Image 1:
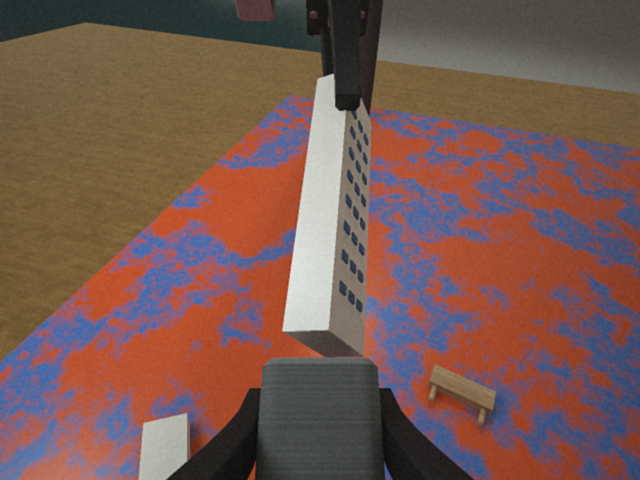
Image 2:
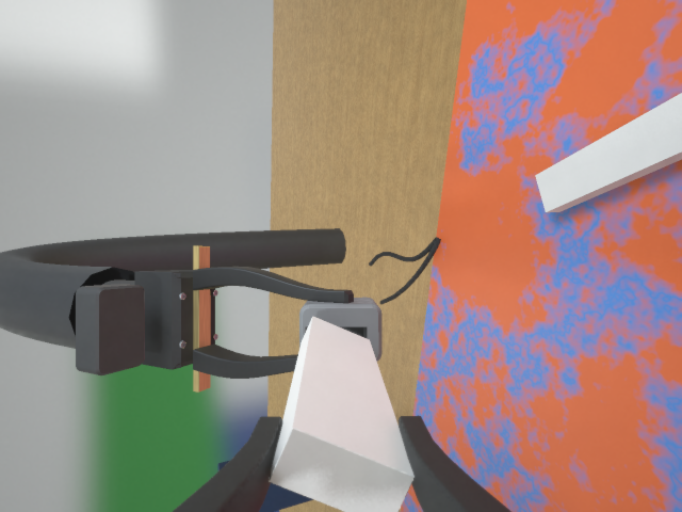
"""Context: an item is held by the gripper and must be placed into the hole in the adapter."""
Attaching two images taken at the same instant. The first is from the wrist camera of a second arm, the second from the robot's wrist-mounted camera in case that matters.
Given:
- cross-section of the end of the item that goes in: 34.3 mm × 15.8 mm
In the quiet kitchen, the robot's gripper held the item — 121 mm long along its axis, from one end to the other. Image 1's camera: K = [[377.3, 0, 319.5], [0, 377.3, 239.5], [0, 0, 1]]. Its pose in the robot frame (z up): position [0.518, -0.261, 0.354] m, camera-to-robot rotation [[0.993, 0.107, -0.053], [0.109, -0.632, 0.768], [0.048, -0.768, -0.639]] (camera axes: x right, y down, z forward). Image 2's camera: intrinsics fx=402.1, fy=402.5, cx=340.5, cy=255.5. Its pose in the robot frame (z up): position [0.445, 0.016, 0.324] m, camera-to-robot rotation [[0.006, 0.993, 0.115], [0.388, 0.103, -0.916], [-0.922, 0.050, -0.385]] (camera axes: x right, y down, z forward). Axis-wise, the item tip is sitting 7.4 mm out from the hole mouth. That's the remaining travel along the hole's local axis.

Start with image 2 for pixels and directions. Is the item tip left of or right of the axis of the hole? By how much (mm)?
0 mm
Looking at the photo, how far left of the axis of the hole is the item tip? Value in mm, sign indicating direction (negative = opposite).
0
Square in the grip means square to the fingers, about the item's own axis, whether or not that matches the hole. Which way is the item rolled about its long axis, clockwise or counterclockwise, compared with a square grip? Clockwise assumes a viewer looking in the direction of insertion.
clockwise
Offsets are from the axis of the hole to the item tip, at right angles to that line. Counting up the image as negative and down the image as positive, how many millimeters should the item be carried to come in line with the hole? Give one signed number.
+2 mm
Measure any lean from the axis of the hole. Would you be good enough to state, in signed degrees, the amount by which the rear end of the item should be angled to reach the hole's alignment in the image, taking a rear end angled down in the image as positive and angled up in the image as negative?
-5°
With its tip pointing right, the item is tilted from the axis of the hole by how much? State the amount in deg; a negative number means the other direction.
-1
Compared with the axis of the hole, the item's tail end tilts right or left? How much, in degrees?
1° right
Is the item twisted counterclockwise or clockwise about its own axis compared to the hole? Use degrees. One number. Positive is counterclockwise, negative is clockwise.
-24
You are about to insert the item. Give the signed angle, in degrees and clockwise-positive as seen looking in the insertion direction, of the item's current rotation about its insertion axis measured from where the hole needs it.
+24°
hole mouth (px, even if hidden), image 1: (332, 368)
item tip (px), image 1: (326, 345)
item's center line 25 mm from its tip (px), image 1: (331, 278)
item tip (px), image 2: (335, 340)
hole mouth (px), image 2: (336, 341)
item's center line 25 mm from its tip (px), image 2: (336, 355)
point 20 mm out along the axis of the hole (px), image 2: (335, 349)
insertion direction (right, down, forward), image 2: [0.00, 0.00, 1.00]
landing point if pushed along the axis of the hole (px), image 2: (335, 338)
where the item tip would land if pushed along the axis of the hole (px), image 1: (326, 368)
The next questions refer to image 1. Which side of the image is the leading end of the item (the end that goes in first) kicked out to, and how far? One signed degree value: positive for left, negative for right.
5°
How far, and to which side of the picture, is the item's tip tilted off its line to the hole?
5° to the left
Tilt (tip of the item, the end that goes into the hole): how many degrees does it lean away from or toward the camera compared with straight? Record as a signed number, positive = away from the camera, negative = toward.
-2°
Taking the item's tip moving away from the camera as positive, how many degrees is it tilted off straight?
-2°
